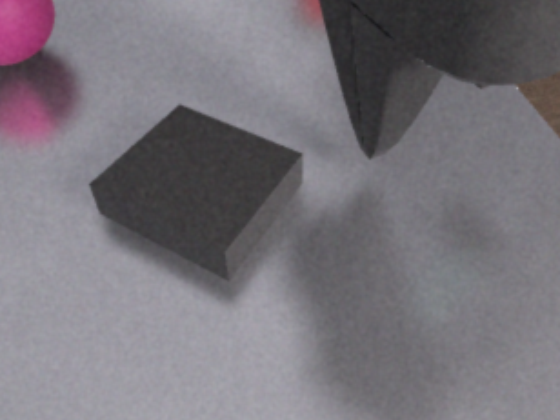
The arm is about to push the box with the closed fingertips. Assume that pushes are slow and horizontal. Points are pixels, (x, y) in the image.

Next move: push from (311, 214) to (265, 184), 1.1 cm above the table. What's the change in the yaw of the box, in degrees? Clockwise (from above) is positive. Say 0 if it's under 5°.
-11
